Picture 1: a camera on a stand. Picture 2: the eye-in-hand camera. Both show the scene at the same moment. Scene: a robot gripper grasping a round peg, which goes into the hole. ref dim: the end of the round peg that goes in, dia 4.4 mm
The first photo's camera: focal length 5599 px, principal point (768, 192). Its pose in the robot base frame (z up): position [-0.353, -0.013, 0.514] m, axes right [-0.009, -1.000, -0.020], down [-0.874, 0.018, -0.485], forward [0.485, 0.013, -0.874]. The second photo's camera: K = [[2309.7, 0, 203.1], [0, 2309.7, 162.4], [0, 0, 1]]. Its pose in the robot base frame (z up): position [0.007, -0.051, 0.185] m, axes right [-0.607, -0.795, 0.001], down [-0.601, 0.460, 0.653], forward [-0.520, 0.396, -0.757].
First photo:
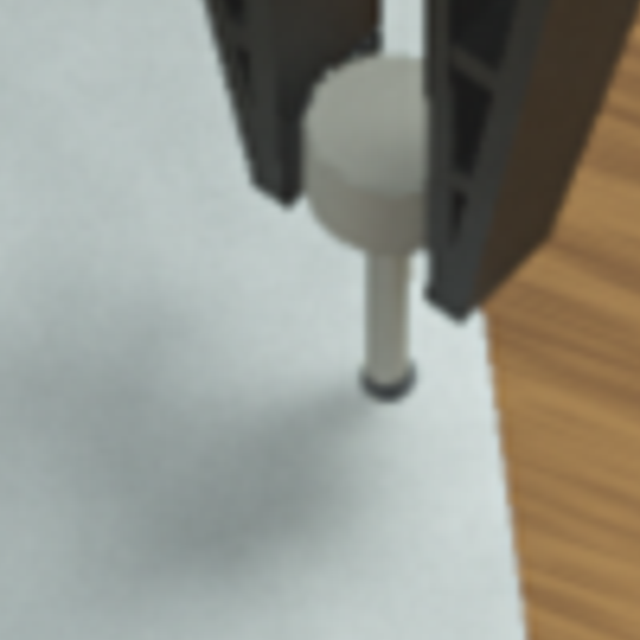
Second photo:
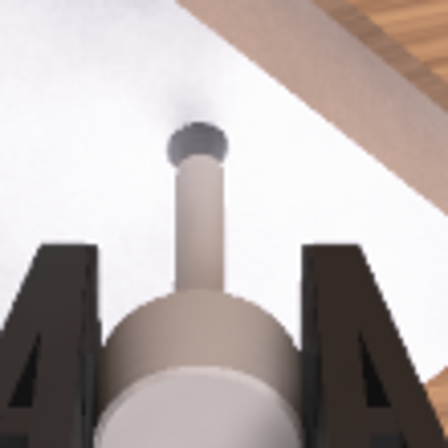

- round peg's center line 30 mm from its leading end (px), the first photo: (391, 184)
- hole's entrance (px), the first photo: (388, 376)
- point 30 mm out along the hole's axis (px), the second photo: (229, 364)
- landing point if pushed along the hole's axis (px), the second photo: (197, 154)
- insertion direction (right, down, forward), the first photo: [-0.10, 0.50, 0.86]

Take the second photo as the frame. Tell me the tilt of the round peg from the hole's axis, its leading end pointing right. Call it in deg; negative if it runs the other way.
4

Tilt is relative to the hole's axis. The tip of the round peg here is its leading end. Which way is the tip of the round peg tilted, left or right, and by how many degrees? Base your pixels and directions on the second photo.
Right, 4 degrees

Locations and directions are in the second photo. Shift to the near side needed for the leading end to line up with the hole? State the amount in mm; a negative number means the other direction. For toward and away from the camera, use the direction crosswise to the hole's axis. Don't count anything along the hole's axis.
0.6

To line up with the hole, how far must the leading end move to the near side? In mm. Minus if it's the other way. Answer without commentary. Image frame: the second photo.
0.6
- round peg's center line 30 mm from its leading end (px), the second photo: (199, 376)
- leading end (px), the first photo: (385, 365)
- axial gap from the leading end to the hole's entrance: 3.2 mm
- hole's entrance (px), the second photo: (197, 148)
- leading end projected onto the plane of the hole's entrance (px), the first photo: (384, 380)

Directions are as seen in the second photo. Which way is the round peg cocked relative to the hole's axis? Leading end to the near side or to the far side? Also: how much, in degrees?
far side, 5°

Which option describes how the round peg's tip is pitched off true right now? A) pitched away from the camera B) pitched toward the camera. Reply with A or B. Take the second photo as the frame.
A
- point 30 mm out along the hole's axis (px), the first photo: (401, 226)
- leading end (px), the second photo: (200, 175)
